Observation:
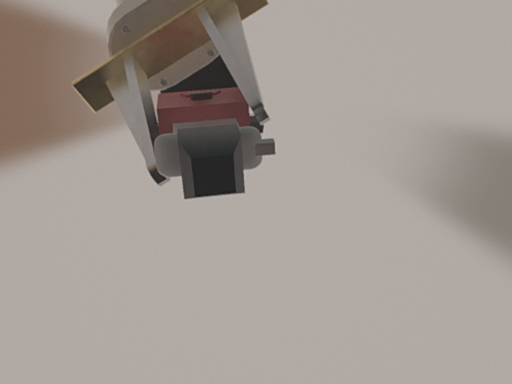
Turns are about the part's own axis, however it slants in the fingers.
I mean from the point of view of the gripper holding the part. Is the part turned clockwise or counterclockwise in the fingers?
counterclockwise

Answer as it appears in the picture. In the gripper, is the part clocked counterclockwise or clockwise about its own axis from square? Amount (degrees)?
clockwise, 27°
